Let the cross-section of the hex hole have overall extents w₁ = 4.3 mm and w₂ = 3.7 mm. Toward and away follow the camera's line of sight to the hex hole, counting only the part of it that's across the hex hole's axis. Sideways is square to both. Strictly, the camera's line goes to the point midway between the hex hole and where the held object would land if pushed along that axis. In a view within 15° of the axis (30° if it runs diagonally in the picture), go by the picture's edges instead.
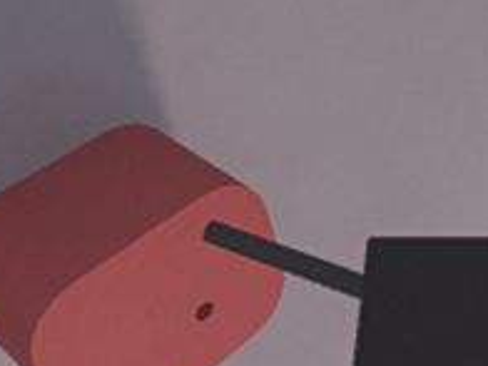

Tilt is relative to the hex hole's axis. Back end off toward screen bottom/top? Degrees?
Toward screen top, 13°

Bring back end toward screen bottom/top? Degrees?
Toward screen bottom, 13°

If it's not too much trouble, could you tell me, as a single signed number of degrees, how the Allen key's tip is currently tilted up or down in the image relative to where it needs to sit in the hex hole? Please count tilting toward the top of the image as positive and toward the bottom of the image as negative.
-13°

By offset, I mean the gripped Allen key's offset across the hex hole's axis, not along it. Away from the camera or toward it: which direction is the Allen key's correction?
Away from the camera.

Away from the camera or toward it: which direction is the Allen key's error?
Toward the camera.

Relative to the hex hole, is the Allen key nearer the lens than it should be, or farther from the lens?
Nearer

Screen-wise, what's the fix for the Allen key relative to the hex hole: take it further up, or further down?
Take it further down on the screen.

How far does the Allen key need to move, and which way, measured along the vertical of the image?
10.7 mm toward the bottom

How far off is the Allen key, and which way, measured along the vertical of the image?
10.7 mm toward the top

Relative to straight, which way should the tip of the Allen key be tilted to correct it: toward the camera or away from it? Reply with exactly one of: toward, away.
away
